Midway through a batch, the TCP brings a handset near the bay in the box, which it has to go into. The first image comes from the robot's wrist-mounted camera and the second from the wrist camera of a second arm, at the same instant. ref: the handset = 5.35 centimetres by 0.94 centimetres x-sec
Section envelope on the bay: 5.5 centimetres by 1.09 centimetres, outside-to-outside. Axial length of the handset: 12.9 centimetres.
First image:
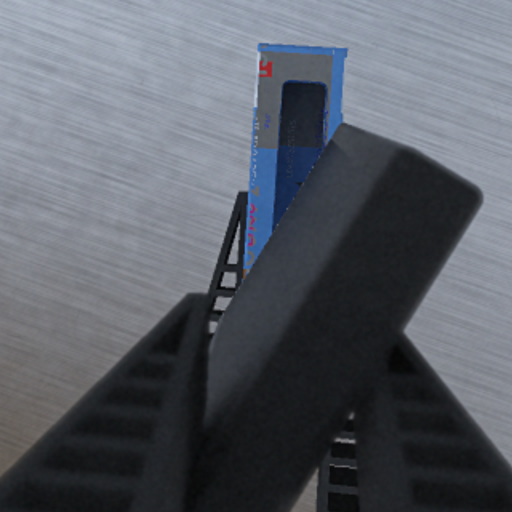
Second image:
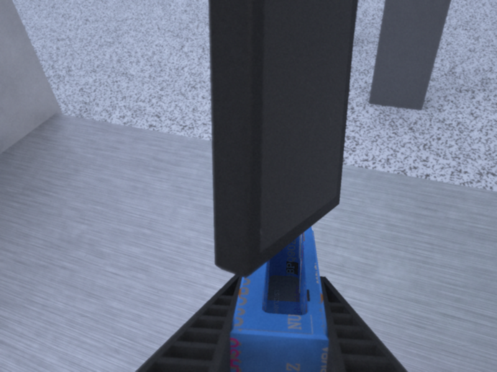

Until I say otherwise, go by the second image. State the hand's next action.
Twist the handset 27.6° counterclockwise, as seen from its back end. Shift the handset 0.7 cm away from the camera. Then push it straight in.
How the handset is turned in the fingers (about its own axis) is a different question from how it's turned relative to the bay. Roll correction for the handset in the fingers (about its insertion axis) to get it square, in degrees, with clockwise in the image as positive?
-28.2°
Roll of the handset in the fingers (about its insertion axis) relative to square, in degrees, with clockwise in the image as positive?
28.2°
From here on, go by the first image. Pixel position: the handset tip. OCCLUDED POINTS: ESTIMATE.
(296, 233)
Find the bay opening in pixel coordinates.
(297, 198)
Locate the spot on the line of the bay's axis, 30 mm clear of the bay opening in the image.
(297, 212)
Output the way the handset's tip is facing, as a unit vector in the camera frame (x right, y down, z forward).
[0.11, 0.02, 0.99]
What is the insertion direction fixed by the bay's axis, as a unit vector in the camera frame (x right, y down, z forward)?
[0.11, 0.02, 0.99]
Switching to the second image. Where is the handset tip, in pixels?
(287, 233)
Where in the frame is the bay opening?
(285, 256)
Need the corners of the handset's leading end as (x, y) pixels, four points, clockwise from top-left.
(221, 269), (315, 203), (334, 207), (245, 278)
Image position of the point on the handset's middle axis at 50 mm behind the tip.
(296, 34)
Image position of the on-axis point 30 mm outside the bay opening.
(289, 158)
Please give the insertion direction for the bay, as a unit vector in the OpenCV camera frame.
[-0.01, 0.95, 0.32]
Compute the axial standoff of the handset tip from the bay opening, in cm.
1.1 cm
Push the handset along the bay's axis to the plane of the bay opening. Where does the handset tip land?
(286, 268)
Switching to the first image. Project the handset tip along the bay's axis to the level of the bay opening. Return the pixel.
(296, 227)
